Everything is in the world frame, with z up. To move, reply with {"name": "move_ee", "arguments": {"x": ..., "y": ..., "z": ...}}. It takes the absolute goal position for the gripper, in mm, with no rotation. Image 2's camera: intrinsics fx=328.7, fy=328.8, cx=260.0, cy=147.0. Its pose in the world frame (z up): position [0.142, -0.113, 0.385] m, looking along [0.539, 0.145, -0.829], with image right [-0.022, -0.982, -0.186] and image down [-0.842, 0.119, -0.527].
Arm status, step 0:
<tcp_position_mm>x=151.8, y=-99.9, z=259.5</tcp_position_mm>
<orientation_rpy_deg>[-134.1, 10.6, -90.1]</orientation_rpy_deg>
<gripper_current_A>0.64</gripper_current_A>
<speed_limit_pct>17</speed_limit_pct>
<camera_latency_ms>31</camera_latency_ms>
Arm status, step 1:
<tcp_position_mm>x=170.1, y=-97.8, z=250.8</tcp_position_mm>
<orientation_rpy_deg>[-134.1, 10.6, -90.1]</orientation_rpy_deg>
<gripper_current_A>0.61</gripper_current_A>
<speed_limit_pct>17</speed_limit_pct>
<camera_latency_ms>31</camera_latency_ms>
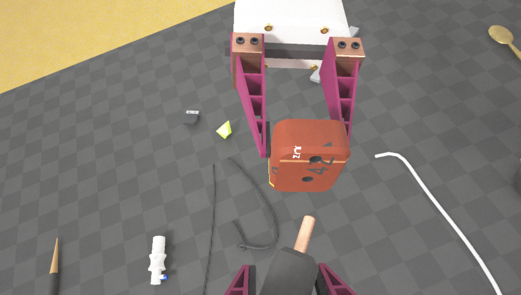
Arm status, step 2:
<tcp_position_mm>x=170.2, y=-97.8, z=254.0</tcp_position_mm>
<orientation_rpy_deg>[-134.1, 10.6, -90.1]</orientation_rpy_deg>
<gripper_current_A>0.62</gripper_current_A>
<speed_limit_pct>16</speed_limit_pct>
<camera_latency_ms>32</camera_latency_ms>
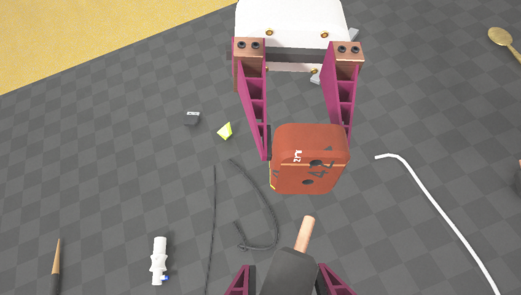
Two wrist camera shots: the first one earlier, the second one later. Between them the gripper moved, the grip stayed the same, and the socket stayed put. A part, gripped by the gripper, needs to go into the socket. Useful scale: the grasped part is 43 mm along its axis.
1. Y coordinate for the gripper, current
-97.8
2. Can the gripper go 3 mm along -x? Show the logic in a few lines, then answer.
Now at x=170.2, y=-97.8, z=254.0
Move by x=-3.0, y=0.0, z=0.0
x: 170.2 - 3.0 = 167.2
y: -97.8 + 0.0 = -97.8
z: 254.0 + 0.0 = 254.0
So: {"name": "move_ee", "arguments": {"x": 167.2, "y": -97.8, "z": 254.0}}
